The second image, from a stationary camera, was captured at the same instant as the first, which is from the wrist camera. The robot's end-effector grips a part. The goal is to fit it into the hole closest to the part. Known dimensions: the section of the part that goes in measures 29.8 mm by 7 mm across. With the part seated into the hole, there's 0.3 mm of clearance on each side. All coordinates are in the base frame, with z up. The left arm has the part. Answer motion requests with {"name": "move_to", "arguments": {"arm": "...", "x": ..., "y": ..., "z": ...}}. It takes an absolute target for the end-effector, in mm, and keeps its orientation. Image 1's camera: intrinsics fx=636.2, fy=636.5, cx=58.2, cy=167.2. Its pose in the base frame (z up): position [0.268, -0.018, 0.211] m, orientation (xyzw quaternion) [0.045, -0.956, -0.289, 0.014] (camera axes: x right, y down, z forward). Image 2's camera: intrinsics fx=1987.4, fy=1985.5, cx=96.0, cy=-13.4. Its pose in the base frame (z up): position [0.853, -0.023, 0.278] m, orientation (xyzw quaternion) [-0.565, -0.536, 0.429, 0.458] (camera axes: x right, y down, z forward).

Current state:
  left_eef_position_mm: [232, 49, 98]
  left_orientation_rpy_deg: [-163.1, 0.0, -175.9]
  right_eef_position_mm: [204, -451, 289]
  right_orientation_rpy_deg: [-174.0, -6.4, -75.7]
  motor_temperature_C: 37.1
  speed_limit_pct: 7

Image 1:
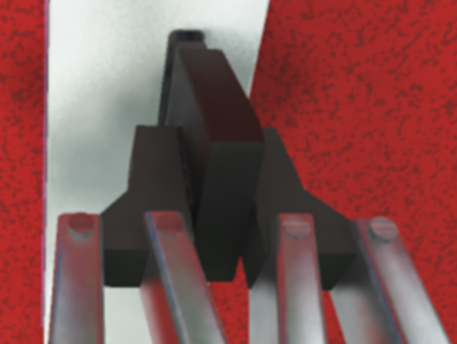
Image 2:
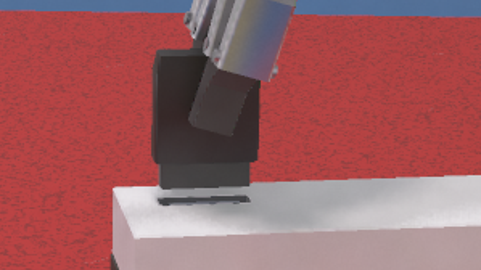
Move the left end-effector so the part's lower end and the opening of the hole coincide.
{"name": "move_to", "arguments": {"arm": "left", "x": 232, "y": 49, "z": 93}}
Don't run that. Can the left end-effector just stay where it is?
{"name": "move_to", "arguments": {"arm": "left", "x": 232, "y": 49, "z": 98}}
